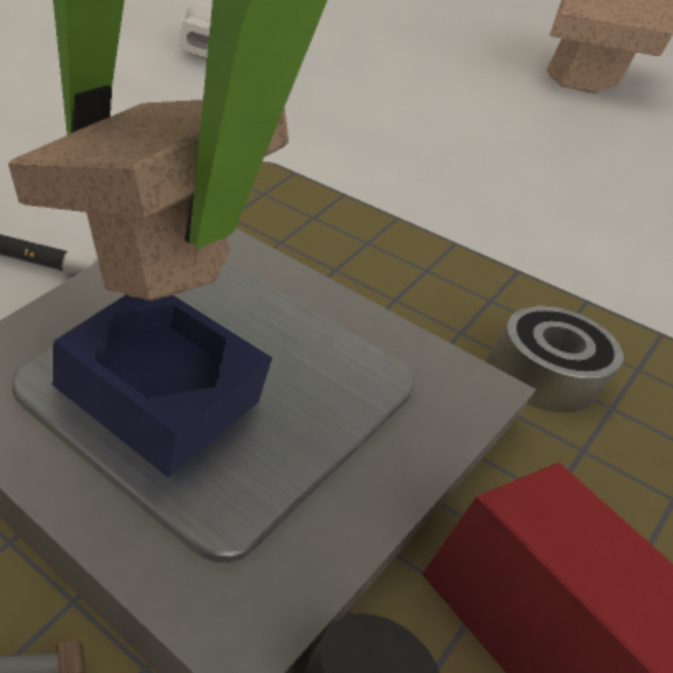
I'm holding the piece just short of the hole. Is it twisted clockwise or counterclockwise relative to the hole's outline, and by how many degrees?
Clockwise, 3 degrees.

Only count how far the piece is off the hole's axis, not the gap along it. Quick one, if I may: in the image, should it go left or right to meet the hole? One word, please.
right

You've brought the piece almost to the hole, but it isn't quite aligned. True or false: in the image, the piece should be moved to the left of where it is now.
False

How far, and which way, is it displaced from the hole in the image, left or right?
1.5 mm left

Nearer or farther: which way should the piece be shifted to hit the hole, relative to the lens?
Nearer

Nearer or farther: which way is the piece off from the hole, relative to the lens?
Farther

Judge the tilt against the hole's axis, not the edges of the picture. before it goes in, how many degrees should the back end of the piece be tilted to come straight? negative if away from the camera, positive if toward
+15°

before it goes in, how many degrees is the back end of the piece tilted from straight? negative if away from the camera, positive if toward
-15°

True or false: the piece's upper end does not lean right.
true
